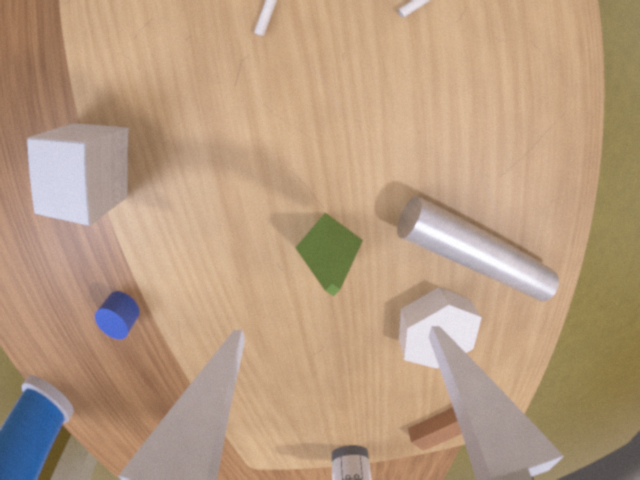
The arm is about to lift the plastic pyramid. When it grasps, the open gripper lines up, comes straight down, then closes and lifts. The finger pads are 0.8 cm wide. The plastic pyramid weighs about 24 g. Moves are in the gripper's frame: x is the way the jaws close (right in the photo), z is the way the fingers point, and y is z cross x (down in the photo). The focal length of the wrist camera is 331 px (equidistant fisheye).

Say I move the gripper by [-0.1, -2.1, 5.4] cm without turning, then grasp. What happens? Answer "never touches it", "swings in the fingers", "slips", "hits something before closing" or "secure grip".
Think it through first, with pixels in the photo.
Open fingertips: [254, 244] and [407, 242]
Their height above the table: 3.8 cm
Way in: clear.
Between the pads: nothing. They close 0.6 cm to the side of it.
Answer: never touches it
